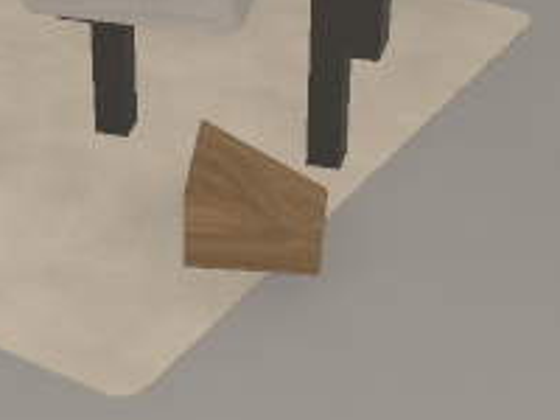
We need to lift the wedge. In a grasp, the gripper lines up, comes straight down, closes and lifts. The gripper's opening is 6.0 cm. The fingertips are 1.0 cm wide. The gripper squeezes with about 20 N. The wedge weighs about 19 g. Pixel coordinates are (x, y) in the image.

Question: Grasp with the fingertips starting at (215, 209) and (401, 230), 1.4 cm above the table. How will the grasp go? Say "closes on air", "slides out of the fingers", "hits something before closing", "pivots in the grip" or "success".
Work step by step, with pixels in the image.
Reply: Way in: a finger hits the wedge at (186, 182).
Answer: hits something before closing
